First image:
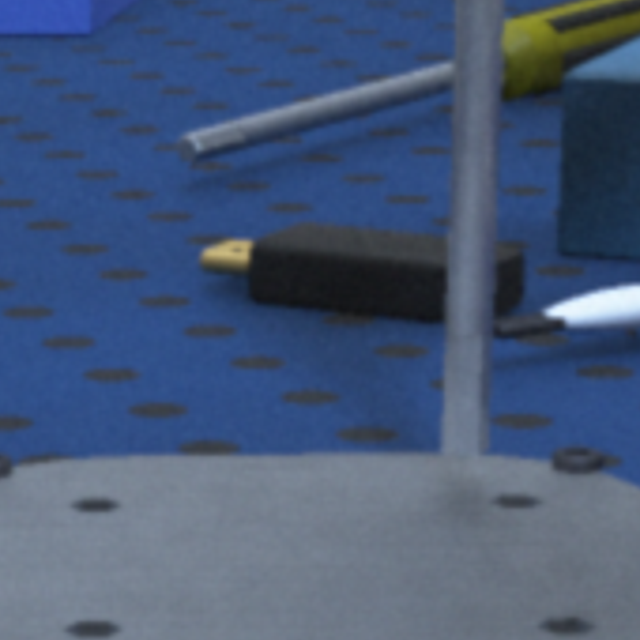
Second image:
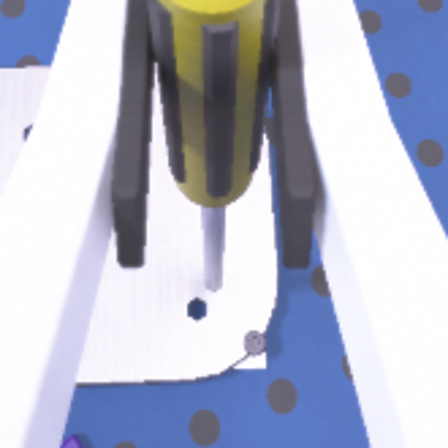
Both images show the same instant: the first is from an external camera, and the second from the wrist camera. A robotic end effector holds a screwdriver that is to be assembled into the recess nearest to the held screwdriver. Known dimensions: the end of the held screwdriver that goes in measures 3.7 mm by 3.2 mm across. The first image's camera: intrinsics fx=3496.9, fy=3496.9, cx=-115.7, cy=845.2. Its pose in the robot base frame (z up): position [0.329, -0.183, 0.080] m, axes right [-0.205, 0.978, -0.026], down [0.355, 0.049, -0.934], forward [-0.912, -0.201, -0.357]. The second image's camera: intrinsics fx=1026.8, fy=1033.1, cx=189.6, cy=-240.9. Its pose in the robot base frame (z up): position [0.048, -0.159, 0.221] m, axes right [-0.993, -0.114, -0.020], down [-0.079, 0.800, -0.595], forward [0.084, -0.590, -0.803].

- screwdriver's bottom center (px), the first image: (465, 452)
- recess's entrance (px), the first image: (516, 501)
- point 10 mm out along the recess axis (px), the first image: (521, 378)
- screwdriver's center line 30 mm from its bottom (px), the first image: (477, 74)
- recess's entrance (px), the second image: (197, 309)
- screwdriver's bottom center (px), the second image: (213, 282)
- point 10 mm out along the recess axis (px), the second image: (196, 299)
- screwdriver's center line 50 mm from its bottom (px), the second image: (213, 219)
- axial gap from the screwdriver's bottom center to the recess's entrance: 3.2 mm
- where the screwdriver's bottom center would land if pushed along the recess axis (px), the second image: (213, 285)
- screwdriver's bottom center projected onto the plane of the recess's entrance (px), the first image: (463, 491)
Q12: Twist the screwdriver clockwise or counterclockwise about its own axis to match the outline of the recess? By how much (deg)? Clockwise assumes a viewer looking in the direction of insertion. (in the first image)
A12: Can't tell exactly from this view: probably between 4° clockwise and 29° counterclockwise. A closer look or another angle would help.
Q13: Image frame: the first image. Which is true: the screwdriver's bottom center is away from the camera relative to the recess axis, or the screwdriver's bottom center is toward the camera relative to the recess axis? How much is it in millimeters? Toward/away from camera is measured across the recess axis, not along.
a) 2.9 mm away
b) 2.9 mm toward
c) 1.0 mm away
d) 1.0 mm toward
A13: a
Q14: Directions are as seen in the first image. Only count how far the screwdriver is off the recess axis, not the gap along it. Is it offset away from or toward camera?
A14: Away
